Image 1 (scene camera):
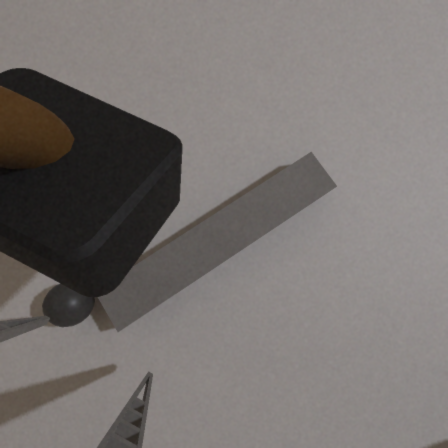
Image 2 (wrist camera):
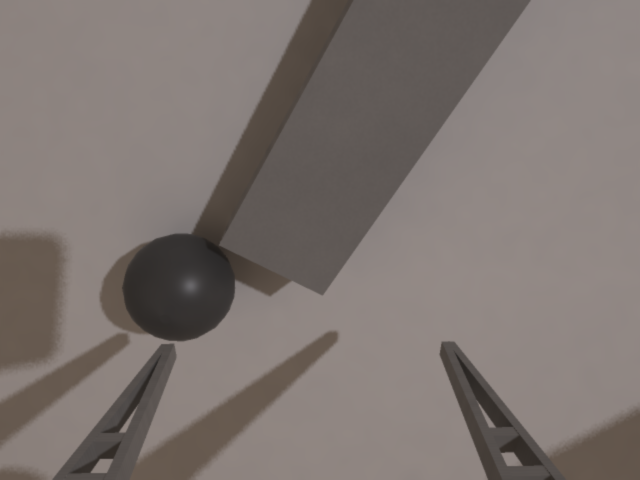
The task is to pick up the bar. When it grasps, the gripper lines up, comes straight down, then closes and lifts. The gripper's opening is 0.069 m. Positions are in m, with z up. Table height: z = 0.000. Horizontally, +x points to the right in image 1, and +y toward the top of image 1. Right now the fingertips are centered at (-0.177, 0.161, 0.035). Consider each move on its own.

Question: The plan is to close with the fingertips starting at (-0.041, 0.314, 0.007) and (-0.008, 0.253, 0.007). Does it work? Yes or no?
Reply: No

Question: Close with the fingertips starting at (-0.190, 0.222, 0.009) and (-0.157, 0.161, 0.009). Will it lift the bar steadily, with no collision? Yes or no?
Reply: Yes

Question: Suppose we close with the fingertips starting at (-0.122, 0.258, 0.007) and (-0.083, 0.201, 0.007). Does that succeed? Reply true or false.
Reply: true

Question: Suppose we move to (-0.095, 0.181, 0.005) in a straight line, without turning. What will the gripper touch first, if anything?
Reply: The bar

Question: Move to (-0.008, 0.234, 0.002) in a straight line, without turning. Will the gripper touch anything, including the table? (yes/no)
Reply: yes

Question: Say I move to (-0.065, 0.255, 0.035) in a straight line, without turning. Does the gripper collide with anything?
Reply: No

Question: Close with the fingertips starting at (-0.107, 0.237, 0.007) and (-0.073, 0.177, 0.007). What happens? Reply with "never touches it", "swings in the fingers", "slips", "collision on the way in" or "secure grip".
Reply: collision on the way in

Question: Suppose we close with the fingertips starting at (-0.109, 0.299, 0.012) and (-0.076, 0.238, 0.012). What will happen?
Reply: A finger hits the bar on the way in.

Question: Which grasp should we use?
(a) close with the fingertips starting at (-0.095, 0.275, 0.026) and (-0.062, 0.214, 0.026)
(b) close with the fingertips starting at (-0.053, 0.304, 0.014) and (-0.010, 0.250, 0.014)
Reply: (b)

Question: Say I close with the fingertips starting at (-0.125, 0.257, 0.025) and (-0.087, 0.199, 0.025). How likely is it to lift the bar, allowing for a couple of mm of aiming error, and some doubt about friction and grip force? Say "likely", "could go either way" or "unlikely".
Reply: unlikely

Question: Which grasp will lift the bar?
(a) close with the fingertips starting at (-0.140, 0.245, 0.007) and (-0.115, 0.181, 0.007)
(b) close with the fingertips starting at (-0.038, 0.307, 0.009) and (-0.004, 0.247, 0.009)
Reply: (a)

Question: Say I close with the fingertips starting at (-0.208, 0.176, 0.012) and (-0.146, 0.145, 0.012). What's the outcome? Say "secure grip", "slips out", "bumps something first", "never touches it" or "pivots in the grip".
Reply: bumps something first

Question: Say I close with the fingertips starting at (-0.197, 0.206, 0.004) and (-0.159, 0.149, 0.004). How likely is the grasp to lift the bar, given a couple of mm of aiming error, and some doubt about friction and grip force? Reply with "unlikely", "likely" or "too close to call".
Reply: too close to call
